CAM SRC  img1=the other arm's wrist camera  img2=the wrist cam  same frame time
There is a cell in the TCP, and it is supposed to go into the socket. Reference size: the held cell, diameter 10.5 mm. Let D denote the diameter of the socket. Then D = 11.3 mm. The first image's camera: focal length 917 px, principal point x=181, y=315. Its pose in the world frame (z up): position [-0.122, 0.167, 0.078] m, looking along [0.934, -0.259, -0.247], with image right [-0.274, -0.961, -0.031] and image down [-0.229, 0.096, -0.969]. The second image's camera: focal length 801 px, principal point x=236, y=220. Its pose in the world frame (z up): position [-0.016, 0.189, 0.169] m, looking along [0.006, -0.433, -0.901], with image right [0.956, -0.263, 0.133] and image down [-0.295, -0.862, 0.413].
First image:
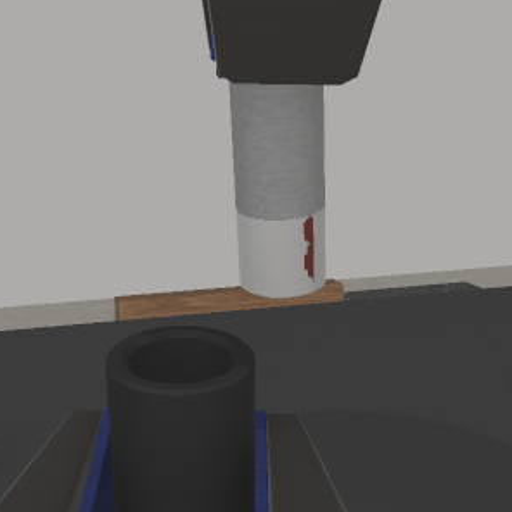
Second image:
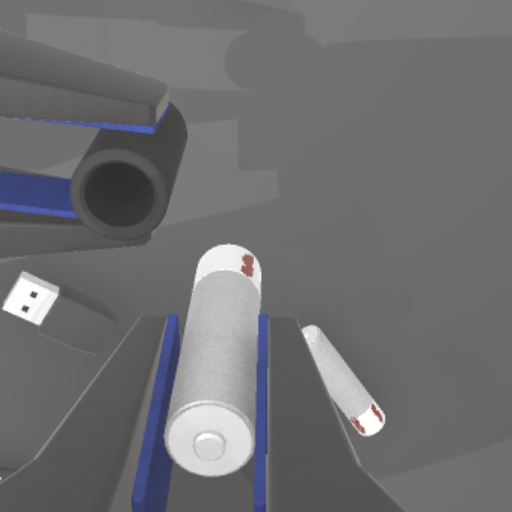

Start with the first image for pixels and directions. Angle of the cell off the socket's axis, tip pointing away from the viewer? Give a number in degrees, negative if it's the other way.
0
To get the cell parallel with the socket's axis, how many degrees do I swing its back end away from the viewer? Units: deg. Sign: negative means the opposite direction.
0
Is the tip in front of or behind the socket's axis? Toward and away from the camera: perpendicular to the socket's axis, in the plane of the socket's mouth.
Behind
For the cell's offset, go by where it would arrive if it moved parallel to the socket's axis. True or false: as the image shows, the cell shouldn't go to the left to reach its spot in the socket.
False
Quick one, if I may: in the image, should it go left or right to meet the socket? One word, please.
left
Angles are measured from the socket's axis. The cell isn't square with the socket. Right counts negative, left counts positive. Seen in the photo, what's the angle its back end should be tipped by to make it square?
-3°
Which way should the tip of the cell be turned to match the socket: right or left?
Left
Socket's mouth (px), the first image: x=180, y=355
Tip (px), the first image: x=282, y=283
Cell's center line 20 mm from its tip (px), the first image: x=277, y=121
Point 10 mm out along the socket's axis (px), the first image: x=177, y=267
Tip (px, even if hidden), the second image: x=229, y=272
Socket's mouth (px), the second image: x=118, y=197
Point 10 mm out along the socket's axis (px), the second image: x=106, y=223
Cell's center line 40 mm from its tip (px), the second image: x=212, y=420
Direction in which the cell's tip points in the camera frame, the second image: [0.04, -0.37, 0.93]
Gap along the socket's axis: 0.7 mm
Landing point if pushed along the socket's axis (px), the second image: x=229, y=270
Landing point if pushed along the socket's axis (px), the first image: x=282, y=288
